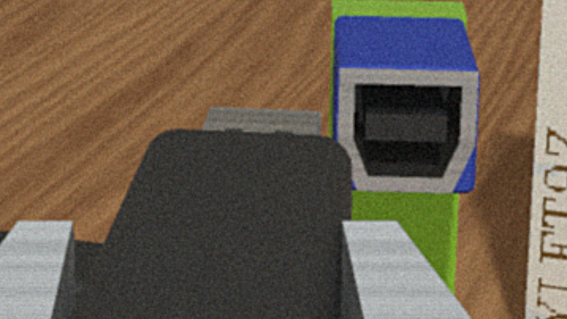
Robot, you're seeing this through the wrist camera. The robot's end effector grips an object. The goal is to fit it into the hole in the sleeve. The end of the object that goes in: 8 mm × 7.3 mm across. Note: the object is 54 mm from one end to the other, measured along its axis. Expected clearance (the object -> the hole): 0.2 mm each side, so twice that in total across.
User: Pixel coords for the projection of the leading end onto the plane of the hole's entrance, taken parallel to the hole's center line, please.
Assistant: (268, 104)
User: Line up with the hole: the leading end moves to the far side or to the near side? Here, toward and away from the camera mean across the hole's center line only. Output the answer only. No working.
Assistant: Far side
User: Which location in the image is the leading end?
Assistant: (265, 155)
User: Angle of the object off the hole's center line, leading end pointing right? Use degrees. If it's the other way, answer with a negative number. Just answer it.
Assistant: 4.3
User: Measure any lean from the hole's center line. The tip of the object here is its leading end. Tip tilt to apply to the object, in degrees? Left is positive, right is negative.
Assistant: +4.3°
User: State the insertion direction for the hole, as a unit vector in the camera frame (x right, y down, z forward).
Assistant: [0.05, -0.23, 0.97]
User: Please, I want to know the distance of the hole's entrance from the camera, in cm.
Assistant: 14.5 cm
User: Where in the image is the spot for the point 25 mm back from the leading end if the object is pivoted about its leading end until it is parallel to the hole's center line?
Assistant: (257, 301)
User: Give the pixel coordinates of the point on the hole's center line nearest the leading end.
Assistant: (415, 183)
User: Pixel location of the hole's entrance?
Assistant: (406, 131)
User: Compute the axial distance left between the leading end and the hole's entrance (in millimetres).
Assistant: 11 mm
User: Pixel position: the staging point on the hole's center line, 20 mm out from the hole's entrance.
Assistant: (423, 229)
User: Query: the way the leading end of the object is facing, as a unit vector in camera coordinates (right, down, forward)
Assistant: [0.12, -0.23, 0.96]
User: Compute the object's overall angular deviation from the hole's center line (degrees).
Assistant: 4.3°
